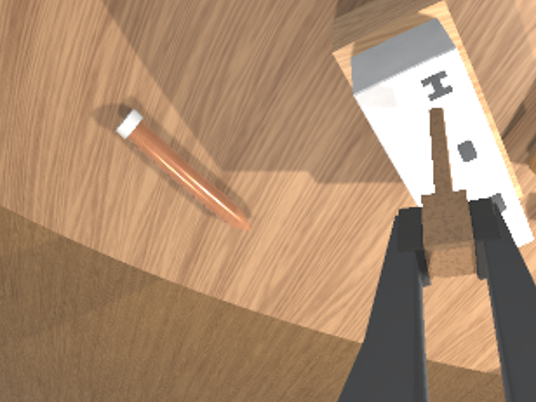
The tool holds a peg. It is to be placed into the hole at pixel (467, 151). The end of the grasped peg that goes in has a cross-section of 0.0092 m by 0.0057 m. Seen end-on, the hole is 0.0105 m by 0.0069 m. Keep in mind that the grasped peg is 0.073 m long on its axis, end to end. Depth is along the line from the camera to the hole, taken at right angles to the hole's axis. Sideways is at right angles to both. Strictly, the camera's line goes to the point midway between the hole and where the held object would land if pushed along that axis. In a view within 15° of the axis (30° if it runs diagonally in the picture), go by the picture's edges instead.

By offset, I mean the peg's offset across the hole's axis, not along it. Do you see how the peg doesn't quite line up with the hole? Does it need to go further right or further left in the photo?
It needs to go further right.
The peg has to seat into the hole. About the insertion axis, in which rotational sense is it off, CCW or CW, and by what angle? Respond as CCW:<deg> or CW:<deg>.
CW:15
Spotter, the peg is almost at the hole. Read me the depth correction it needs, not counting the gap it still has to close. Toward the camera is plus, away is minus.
-26.8 mm
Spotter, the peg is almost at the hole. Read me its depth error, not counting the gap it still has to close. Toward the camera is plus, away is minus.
+26.8 mm
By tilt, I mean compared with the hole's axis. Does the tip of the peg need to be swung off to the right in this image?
No.
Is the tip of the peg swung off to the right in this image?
Yes.
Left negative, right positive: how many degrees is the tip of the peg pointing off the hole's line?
8°
